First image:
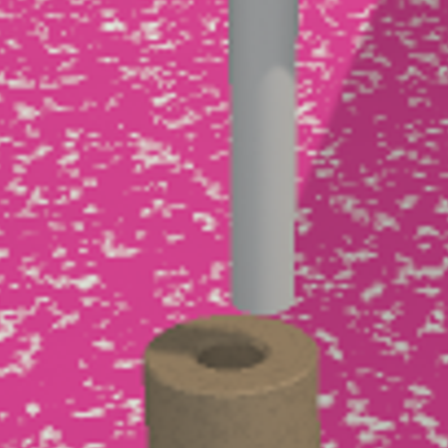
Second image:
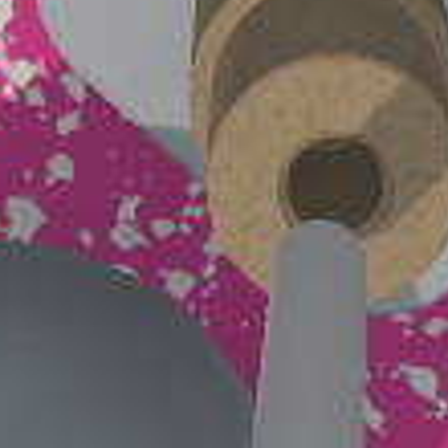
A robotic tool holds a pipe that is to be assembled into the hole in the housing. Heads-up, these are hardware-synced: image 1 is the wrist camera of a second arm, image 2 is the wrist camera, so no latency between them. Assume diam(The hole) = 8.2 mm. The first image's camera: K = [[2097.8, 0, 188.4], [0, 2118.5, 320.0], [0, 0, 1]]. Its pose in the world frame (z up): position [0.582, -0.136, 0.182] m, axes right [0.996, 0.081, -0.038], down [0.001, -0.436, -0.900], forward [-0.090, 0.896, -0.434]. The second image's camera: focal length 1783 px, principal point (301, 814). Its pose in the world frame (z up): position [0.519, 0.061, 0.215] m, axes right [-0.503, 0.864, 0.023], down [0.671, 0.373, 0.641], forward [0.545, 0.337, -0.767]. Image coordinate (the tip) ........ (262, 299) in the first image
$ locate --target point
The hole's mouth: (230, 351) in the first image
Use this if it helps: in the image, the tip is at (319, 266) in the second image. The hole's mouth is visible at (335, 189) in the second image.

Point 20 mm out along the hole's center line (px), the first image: (225, 199)
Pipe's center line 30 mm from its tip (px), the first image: (263, 66)
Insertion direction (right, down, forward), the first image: [0.04, 0.90, 0.43]
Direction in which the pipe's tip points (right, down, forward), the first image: [0.01, 0.88, 0.48]
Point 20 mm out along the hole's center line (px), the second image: (345, 288)
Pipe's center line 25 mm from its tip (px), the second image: (310, 407)
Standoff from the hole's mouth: 7 mm
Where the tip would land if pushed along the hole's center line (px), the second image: (317, 234)
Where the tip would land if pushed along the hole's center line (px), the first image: (263, 349)
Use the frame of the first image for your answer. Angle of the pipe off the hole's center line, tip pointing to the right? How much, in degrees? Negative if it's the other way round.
-1
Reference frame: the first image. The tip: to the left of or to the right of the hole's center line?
Right
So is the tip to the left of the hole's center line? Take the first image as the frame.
No
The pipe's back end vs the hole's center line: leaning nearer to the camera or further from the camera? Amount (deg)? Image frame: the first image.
Nearer, 3 degrees
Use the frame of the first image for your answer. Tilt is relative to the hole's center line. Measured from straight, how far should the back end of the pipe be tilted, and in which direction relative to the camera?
3°, away from the camera
